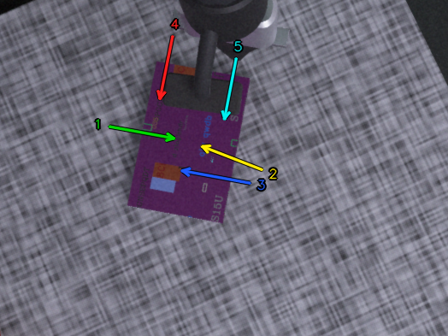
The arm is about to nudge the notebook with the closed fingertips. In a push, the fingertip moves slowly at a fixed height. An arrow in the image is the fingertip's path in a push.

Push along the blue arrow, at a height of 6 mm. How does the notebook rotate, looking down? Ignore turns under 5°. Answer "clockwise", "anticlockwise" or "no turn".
clockwise
